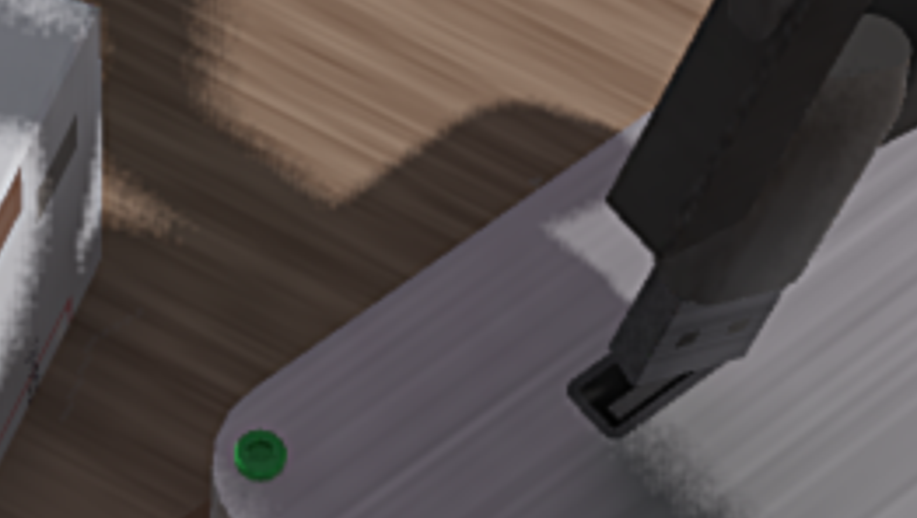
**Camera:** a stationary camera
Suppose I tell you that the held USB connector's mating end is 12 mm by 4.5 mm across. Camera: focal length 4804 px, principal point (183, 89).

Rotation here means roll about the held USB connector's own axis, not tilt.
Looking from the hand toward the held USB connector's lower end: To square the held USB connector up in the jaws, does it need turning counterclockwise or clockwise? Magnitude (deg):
counterclockwise, 12 degrees
